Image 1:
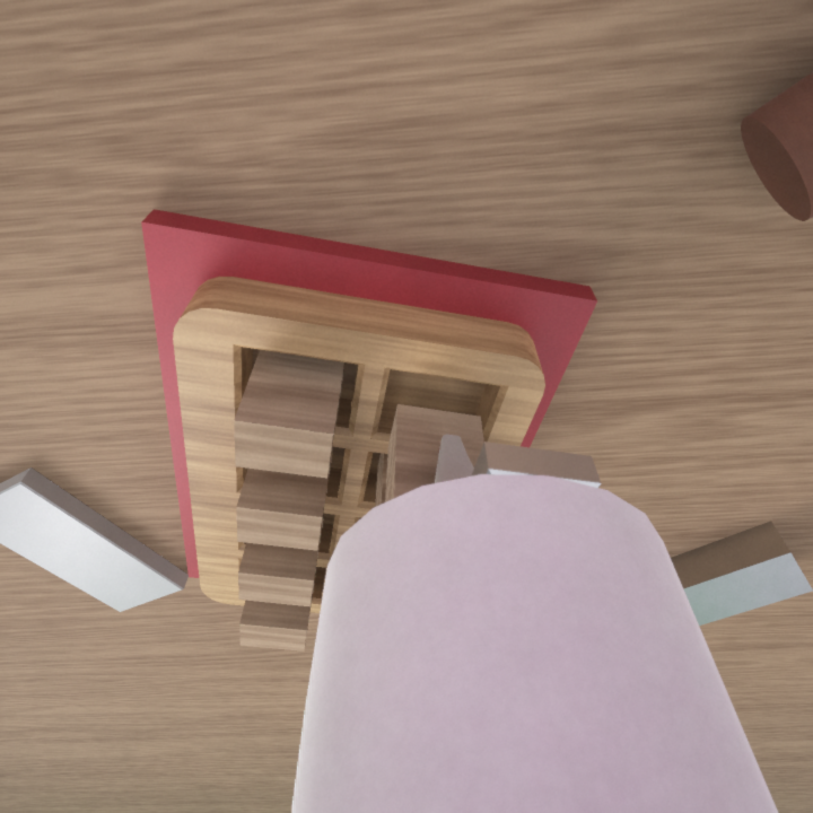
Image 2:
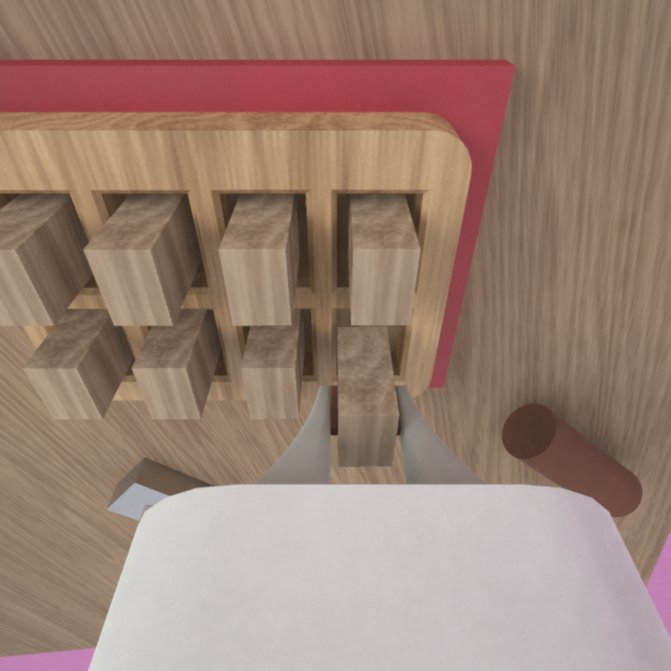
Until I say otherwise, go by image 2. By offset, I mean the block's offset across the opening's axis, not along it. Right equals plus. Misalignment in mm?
-3.5 mm
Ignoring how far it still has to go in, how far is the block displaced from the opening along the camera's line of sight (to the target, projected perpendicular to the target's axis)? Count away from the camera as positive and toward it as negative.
-0.7 mm
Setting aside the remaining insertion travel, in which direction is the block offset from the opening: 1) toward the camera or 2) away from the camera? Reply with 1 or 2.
1
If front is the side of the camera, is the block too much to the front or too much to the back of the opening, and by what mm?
Too much to the front, 0.7 mm.
